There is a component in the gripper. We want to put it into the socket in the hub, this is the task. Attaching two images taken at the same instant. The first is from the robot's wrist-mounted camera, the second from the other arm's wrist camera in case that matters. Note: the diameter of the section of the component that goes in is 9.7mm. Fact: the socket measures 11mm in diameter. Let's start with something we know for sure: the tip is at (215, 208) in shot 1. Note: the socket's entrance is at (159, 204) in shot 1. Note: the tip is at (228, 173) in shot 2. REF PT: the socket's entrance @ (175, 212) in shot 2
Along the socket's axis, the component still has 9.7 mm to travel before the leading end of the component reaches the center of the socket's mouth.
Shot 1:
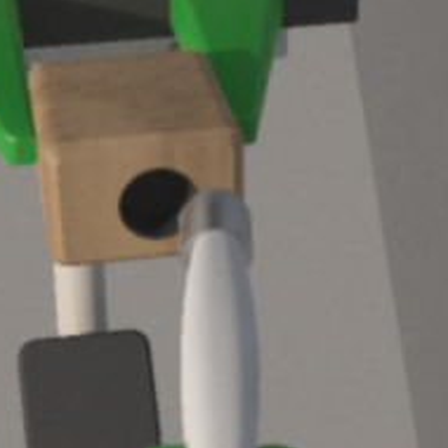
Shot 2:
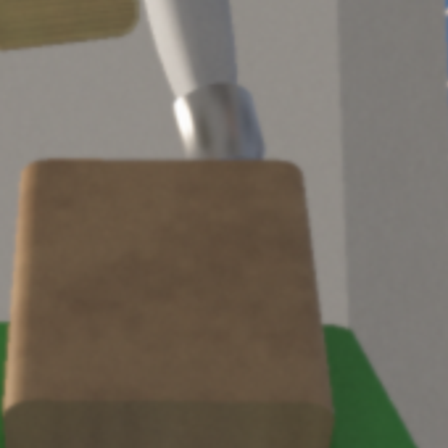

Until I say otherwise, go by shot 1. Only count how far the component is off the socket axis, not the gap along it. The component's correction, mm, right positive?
-7.3 mm

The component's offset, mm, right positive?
7.3 mm

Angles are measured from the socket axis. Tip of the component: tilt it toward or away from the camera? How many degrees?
Away, 9°

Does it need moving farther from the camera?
Yes.

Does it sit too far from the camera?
No.

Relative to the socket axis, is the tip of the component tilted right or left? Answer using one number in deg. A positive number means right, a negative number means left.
12

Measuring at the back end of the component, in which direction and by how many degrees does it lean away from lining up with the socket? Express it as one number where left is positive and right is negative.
+12°
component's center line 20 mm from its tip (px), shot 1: (218, 314)
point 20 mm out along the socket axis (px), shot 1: (181, 277)
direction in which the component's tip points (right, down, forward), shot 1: [0.01, -0.69, 0.72]
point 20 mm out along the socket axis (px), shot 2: (171, 86)
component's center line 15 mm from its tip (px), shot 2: (203, 68)
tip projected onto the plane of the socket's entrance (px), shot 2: (233, 237)
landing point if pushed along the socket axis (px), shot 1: (203, 175)
